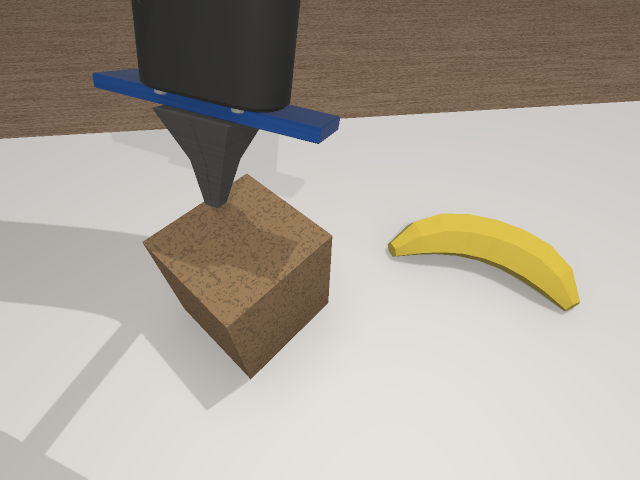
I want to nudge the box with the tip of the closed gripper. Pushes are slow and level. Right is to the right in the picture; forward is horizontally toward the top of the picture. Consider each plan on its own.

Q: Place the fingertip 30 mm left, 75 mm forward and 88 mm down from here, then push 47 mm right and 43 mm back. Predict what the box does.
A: It slides, and turns clockwise by about 25° (seen from above).

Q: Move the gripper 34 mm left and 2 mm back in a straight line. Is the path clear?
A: Yes.

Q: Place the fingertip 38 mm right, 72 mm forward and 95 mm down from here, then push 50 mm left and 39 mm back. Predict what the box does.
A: It slides, and turns counterclockwise by about 20° (seen from above).

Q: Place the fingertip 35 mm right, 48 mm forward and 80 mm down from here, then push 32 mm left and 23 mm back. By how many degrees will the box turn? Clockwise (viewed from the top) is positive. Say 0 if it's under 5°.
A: -22

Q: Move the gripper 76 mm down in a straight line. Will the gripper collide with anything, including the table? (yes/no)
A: yes

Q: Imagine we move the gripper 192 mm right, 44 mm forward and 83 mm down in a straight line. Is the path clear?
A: No.

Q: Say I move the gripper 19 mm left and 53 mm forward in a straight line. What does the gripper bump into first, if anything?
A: Nothing

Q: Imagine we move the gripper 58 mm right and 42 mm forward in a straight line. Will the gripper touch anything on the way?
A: No
